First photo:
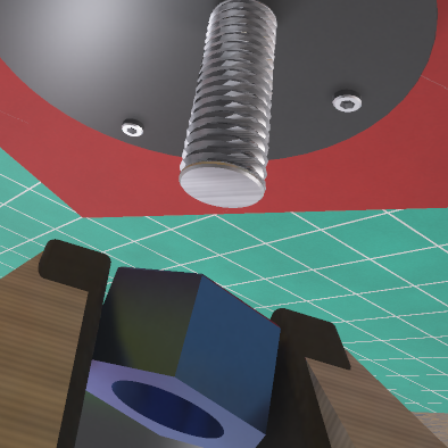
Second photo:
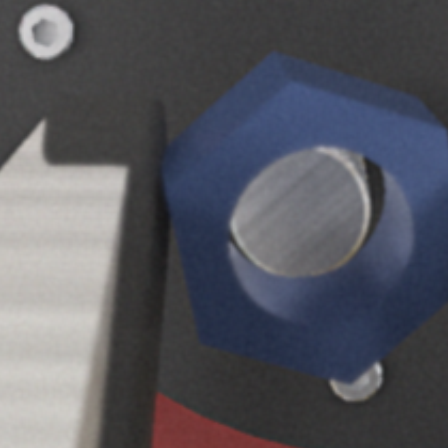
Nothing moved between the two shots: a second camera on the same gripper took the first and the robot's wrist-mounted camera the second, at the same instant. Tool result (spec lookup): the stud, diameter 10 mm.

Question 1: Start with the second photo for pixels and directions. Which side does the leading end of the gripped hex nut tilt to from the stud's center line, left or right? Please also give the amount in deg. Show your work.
Leading end at [301, 195]
10 mm back along its center line: [325, 245]
If it were straight, that would be at [300, 231]
The difference has a component of 25.7 px right
At about 18.03 px/mm, that's 25.7 / 18.03 = 1.4 mm
Its tail end leans asin(1.4 / 10) = 8° that way, so its leading end points left
Answer: 8° left

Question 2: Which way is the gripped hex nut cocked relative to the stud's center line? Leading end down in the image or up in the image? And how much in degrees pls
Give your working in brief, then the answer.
Leading end at [301, 195]
10 mm back along its center line: [325, 245]
If it were straight, that would be at [300, 231]
The difference has a component of 15.0 px down in the image
At about 17.58 px/mm, that's 15.0 / 17.58 = 0.9 mm
Its tail end leans asin(0.9 / 10) = 5° that way, so its leading end points up in the image
Answer: 5° up

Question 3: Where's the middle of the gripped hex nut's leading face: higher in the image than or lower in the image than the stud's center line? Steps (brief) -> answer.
Leading end at [301, 195], stud at [299, 212]
Gap along the axis ≈ 12.1 mm
Pushed straight on, it lands at [302, 160]
Its miss has a component of 51.7 px up in the image
Scale that way ≈ 14.3 px/mm
Offset = 51.7 / 14.3 = 3.6 mm
Answer: higher
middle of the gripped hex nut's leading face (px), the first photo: [192, 313]
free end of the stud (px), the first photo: [220, 188]
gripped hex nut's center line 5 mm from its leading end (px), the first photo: [177, 367]
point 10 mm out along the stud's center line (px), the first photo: [207, 281]
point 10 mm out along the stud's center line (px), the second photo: [298, 245]
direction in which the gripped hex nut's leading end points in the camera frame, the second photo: [-0.13, -0.28, 0.95]
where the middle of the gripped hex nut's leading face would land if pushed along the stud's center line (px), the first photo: [209, 200]

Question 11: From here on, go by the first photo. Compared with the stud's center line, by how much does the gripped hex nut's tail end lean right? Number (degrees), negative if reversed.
-7
